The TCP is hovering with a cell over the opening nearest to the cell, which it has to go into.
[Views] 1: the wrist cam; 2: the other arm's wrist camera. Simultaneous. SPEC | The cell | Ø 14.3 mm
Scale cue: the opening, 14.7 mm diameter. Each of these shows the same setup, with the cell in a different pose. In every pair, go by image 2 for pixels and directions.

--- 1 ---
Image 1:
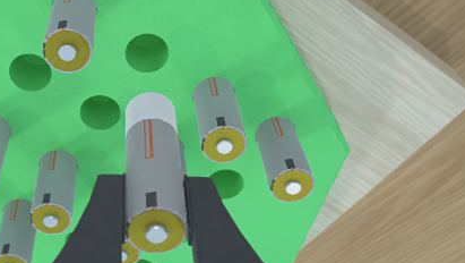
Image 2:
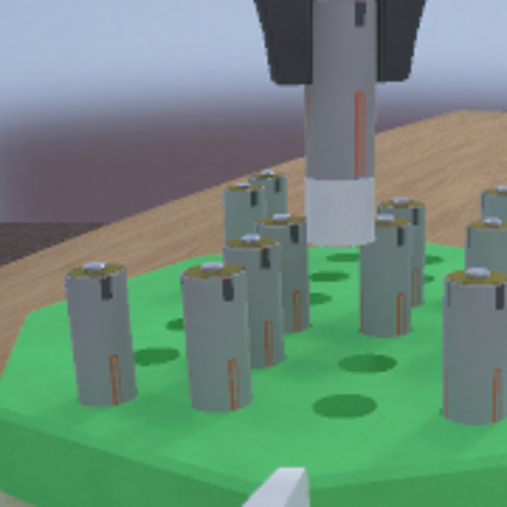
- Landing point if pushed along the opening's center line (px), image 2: (344, 406)
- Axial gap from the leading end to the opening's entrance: 37.0 mm

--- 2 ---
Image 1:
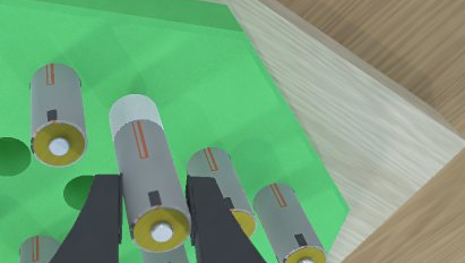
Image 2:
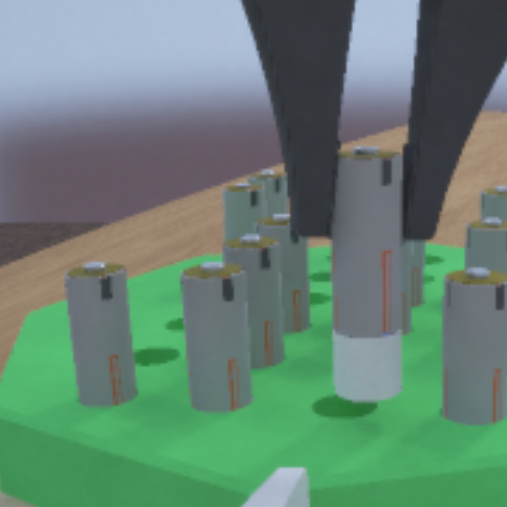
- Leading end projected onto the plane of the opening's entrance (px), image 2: (368, 417)
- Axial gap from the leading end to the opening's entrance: 6.2 mm
